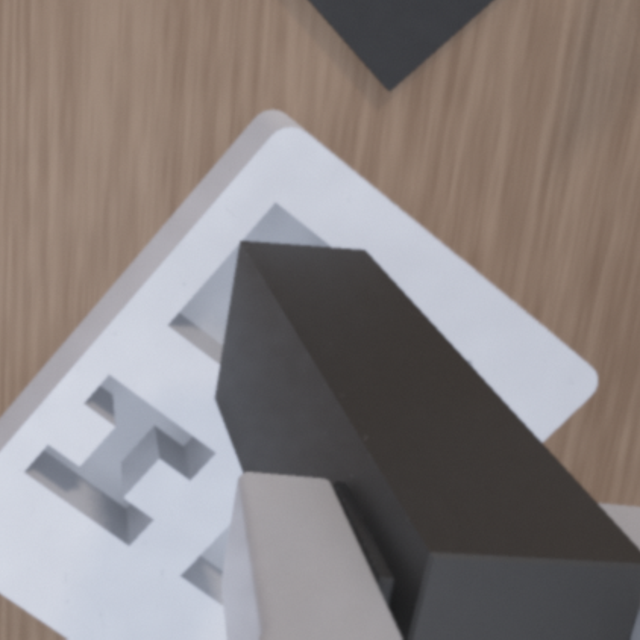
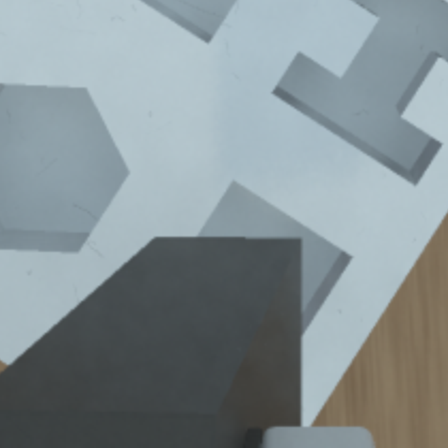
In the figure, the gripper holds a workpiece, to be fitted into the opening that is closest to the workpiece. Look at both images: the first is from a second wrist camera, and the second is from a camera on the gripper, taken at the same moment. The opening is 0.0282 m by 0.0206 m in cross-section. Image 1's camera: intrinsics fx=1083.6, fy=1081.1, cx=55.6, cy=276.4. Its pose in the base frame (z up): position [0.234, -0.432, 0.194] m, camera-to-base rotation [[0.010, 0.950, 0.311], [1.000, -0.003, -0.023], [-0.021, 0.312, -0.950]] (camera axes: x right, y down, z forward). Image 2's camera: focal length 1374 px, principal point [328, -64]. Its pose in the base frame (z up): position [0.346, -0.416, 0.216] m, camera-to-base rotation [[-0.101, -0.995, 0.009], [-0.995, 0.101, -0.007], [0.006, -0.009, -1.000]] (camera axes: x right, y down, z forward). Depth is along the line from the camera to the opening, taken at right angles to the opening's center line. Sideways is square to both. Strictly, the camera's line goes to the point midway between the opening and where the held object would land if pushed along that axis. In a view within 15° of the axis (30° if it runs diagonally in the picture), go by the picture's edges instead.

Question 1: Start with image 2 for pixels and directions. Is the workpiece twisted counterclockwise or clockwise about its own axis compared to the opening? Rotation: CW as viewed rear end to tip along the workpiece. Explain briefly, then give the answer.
Across its tip, its midline runs from [155, 338] to [301, 341]
Matched to the opening, that would run from [167, 298] to [290, 381]
So it's rolled about 33° counterclockwise
=> Counterclockwise

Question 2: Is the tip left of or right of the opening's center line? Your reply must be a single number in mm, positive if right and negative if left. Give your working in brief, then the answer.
Tip at [228, 339], opening at [240, 300]
Gap along the axis ≈ 15.3 mm
Pushed straight in, it lands at [235, 309]
Its miss has a component of 4.9 px left
Scale that way ≈ 6.93 px/mm
Offset = 4.9 / 6.93 = 0.7 mm
=> -0.7

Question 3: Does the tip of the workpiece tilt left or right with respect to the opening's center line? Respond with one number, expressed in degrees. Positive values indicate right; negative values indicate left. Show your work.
Tip at [228, 339]
30 mm back along its center line: [192, 404]
If it were straight, that would be at [210, 416]
The difference has a component of 17.9 px left
At about 8.99 px/mm, that's 17.9 / 8.99 = 2.0 mm
Its rear end leans asin(2.0 / 30) = 4° that way, so its tip points right
=> 4

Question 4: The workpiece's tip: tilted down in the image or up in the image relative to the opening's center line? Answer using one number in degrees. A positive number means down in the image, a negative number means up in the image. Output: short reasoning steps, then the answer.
Tip at [228, 339]
30 mm back along its center line: [192, 404]
If it were straight, that would be at [210, 416]
The difference has a component of 12.2 px up in the image
At about 9.01 px/mm, that's 12.2 / 9.01 = 1.4 mm
Its rear end leans asin(1.4 / 30) = 3° that way, so its tip points down in the image
=> 3

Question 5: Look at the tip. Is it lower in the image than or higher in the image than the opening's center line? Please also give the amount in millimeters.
Lower, 1.3 mm
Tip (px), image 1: [287, 324]
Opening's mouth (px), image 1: [266, 300]
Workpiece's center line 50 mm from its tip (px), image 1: [391, 498]
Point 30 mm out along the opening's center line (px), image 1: [299, 368]
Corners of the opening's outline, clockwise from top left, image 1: [275, 201], [366, 274], [256, 393], [167, 325]
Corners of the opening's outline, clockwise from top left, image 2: [233, 179], [353, 256], [247, 421], [127, 344]
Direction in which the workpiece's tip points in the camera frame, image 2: [0.06, 0.05, 1.00]
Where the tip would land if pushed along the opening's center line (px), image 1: [271, 293]

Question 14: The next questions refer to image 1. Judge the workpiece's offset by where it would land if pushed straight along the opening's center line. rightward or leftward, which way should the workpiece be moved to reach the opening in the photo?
leftward

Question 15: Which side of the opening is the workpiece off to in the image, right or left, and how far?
Right, 1.3 mm
